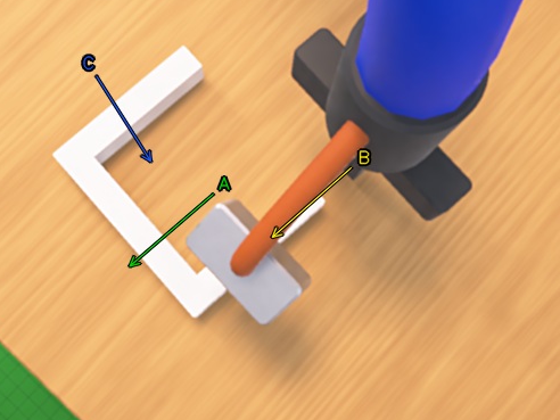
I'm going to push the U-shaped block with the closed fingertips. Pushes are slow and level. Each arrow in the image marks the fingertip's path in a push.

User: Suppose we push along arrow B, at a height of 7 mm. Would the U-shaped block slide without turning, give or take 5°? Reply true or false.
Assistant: false
